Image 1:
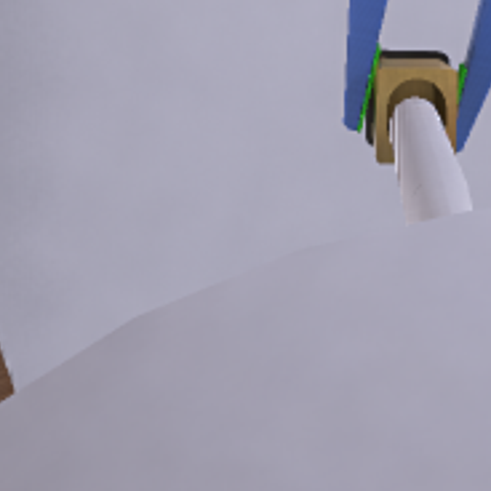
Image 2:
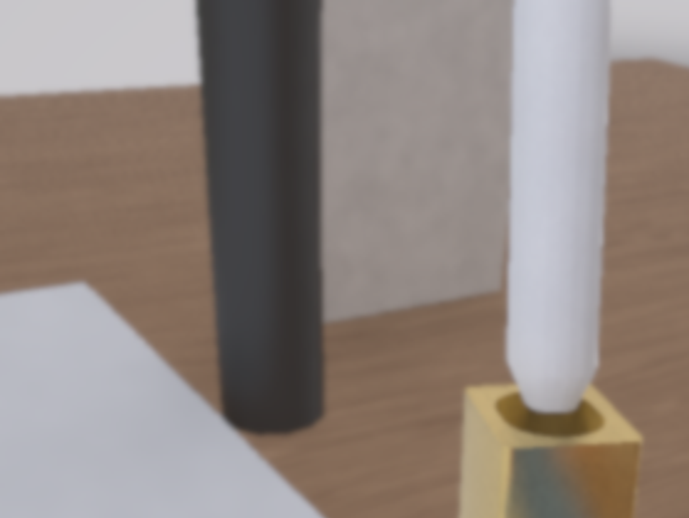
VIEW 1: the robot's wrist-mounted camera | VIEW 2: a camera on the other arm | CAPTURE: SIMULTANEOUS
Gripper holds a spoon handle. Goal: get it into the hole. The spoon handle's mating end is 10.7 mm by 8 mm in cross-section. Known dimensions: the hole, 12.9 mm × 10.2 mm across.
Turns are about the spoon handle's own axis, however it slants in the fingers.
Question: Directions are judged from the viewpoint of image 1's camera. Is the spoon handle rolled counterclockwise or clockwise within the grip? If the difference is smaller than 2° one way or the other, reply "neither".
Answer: neither
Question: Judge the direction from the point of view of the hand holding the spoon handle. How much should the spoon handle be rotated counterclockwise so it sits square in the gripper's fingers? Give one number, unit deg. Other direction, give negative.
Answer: 0.0
